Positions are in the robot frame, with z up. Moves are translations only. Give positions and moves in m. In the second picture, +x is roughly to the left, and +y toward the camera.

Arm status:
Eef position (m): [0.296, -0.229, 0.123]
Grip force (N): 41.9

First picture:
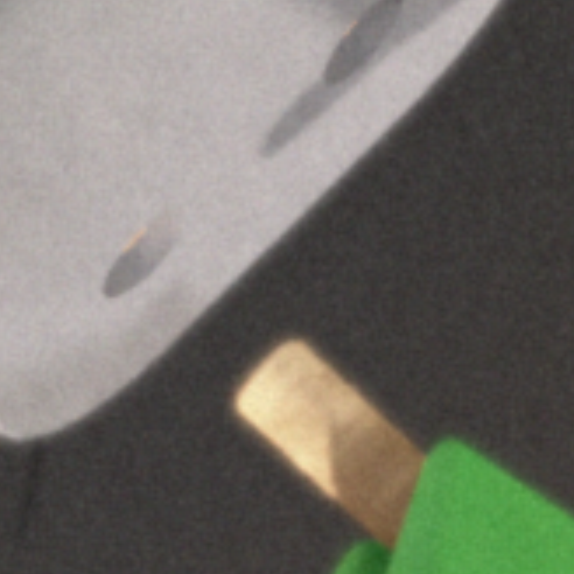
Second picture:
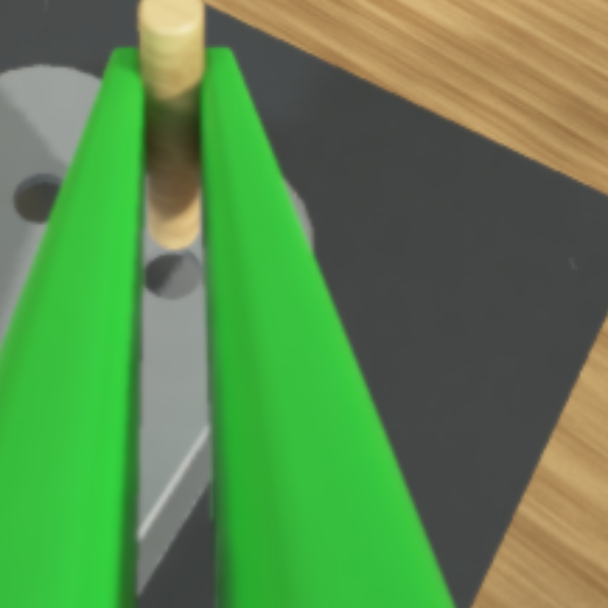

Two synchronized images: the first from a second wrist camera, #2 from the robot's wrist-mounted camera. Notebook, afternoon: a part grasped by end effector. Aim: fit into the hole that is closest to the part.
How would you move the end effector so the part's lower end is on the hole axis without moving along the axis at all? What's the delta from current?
[0.000, 0.000, 0.000]
